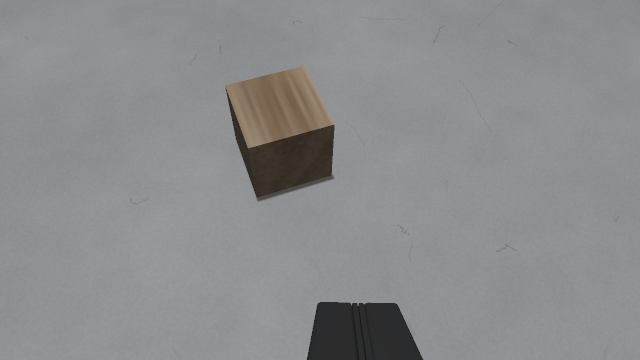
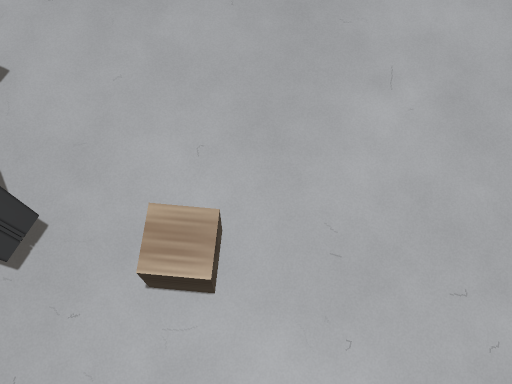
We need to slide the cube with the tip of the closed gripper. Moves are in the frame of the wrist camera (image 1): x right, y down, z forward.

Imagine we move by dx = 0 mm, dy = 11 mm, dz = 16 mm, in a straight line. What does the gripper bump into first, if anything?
The table

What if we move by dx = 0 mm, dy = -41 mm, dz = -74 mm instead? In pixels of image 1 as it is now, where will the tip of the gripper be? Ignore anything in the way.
(423, 93)
